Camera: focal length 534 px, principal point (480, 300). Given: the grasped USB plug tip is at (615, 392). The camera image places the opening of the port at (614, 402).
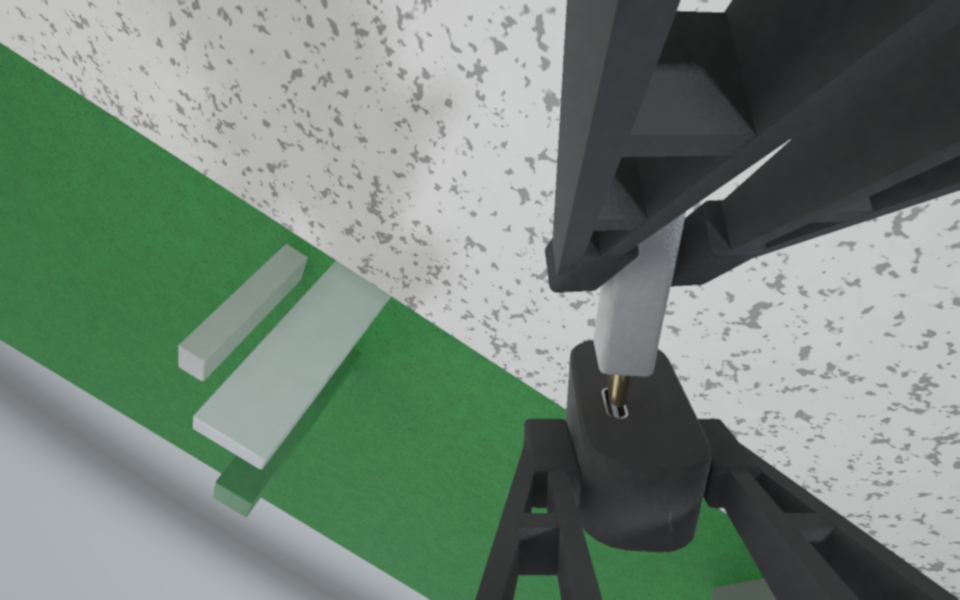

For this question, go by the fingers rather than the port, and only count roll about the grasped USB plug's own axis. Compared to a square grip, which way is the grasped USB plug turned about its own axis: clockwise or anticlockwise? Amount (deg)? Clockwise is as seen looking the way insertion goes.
14° clockwise
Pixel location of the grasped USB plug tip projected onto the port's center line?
(615, 393)
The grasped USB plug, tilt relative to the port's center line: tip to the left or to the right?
Left
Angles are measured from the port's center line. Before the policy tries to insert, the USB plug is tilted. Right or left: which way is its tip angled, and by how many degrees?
Left, 3 degrees
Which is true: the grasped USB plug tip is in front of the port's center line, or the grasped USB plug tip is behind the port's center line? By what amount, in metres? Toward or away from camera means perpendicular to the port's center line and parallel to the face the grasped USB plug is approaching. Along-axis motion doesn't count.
0.000 m
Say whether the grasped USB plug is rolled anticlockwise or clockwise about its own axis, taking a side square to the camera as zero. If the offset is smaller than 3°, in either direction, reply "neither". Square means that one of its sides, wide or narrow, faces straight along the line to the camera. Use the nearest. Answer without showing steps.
Anticlockwise
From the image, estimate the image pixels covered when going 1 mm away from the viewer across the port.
3.2
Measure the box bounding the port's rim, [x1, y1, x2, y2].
[603, 388, 625, 417]
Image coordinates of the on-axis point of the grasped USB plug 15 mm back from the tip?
(628, 315)
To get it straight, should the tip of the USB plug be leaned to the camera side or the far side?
Lean it 3° to the camera side.
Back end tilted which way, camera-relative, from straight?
Toward the camera.
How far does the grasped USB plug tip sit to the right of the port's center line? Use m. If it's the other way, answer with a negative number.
0.000
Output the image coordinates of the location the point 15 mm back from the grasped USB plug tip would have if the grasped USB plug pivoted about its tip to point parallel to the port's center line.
(624, 312)
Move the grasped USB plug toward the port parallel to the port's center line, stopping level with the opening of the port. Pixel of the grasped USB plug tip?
(614, 402)
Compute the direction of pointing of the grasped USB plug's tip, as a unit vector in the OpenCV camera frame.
[-0.02, 0.89, 0.46]
